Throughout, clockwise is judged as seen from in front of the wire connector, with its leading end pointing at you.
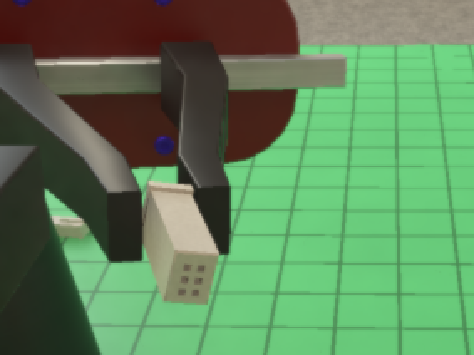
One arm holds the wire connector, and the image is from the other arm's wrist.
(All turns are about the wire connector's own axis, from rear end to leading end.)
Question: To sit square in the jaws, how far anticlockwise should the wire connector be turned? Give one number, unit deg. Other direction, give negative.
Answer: 10
